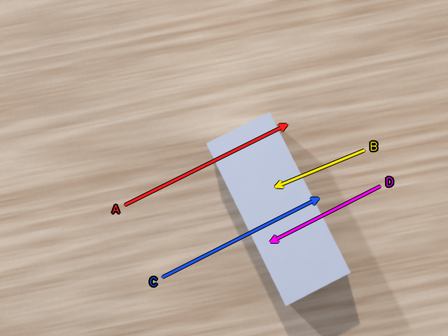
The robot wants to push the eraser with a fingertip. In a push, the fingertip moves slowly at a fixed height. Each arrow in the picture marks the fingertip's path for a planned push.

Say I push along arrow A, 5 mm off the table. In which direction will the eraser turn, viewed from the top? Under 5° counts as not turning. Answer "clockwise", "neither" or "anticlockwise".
clockwise
